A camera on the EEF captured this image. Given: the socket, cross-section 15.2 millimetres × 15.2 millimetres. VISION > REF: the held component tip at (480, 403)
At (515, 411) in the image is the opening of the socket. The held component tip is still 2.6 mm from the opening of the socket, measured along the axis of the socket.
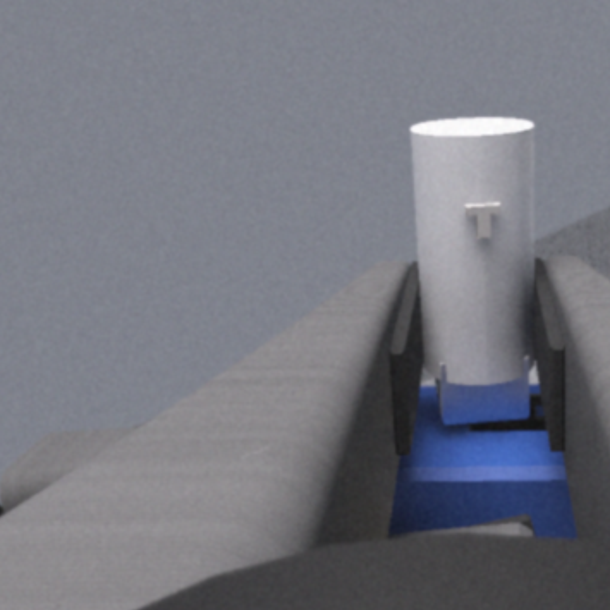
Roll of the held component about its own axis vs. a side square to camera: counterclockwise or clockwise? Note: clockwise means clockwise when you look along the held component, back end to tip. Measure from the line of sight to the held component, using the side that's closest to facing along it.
Counterclockwise
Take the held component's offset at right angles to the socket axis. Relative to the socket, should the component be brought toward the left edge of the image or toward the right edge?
It should be brought toward the right edge.
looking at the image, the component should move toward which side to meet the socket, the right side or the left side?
the right side
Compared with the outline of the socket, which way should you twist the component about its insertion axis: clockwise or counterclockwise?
Twist it clockwise.
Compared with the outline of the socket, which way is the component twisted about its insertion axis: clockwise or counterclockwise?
It's twisted counterclockwise.
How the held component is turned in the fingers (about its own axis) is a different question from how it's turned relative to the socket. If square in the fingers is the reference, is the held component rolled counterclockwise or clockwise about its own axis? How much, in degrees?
Counterclockwise, 8 deg
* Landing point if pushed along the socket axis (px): (480, 417)
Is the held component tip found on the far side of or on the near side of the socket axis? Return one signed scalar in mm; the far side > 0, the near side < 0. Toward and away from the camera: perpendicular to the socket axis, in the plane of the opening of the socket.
-2.3
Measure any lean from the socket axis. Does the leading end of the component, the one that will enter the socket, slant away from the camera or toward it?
away
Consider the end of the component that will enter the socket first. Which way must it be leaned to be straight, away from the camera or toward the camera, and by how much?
Toward the camera, 2°
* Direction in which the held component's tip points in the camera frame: [0.04, 0.96, 0.29]
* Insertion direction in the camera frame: [0.04, 0.96, 0.26]
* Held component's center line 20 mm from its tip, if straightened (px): (477, 292)
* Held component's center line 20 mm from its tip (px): (477, 293)
